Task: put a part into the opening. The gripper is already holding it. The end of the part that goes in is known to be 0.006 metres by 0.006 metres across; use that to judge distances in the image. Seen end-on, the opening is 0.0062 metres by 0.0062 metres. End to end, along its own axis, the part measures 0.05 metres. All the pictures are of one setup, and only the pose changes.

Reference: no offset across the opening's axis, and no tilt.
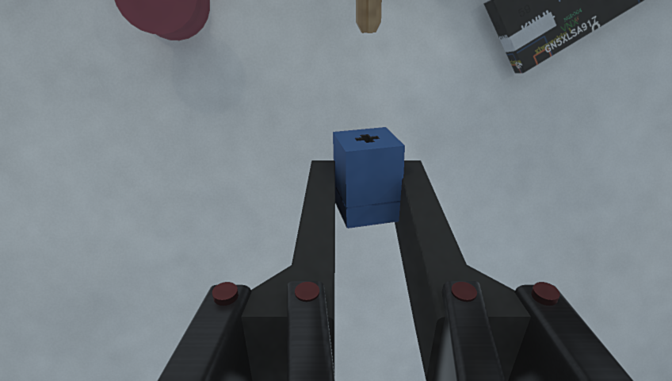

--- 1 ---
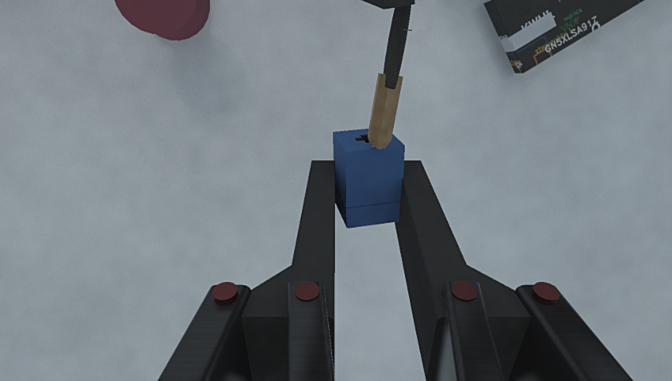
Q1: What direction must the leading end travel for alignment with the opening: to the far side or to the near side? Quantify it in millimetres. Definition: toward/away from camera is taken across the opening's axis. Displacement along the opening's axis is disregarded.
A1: far side, 8 mm
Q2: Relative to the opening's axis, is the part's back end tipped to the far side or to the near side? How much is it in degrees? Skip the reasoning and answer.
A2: far side, 8°

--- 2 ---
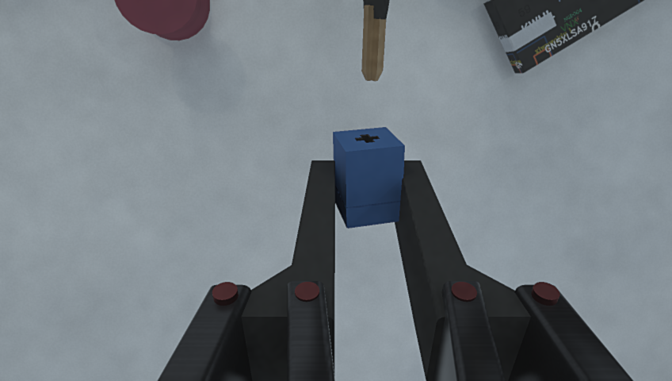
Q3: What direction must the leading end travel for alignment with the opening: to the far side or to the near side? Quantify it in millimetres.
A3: near side, 3 mm
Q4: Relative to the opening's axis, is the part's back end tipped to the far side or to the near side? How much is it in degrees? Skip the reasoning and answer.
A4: far side, 1°

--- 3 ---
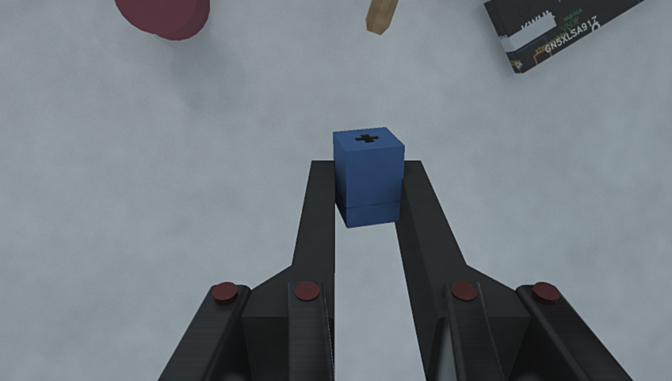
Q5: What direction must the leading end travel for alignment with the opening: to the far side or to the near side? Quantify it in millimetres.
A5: far side, 2 mm
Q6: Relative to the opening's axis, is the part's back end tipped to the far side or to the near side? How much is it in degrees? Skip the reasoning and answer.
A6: far side, 8°

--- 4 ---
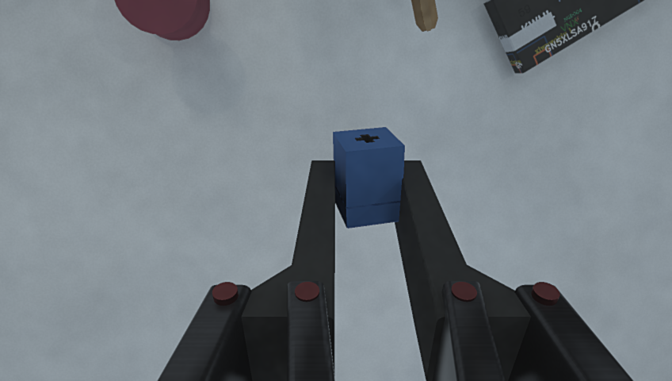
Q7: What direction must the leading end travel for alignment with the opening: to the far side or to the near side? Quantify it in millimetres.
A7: near side, 14 mm
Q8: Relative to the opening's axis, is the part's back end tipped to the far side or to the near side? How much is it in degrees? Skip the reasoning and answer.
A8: near side, 6°

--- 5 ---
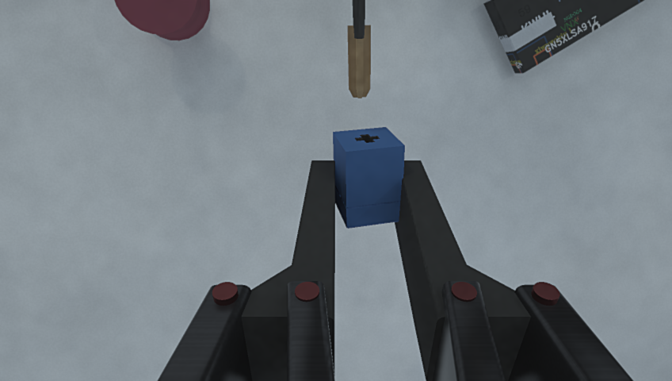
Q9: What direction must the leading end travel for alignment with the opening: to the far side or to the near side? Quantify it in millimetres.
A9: near side, 4 mm
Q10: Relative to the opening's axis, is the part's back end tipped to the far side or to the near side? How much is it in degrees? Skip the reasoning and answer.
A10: far side, 2°

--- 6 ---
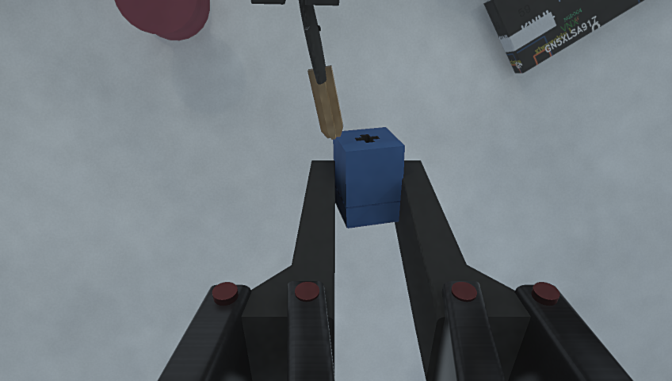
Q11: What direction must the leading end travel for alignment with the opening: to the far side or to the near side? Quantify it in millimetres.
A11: far side, 5 mm
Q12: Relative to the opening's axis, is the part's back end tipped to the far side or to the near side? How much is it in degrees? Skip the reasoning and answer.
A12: near side, 2°
